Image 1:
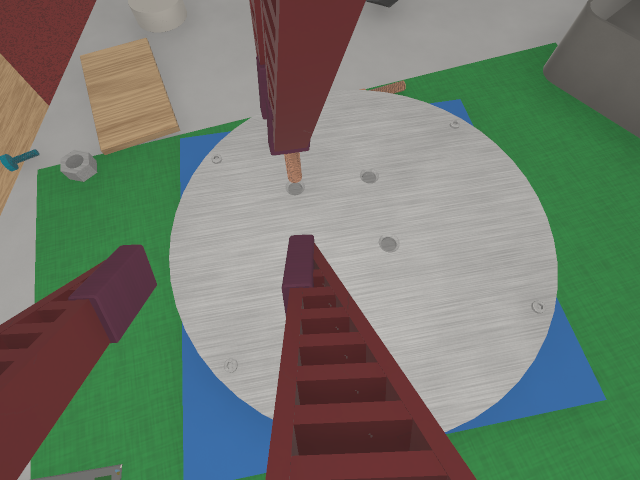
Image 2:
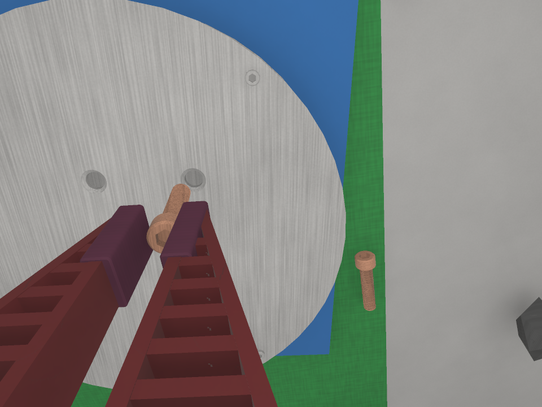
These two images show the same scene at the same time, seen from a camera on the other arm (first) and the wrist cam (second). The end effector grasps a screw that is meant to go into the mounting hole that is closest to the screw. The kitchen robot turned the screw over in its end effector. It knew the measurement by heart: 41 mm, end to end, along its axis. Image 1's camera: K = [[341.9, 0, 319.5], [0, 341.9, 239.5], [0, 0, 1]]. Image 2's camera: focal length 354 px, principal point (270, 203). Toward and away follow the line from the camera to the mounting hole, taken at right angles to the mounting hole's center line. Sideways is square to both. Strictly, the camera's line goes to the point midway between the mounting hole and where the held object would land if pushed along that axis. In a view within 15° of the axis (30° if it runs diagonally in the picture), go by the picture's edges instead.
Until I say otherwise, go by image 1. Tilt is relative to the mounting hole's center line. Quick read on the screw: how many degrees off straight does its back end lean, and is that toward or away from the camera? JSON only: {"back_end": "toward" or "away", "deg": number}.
{"back_end": "away", "deg": 4.3}
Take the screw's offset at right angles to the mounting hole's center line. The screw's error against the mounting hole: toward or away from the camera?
Toward
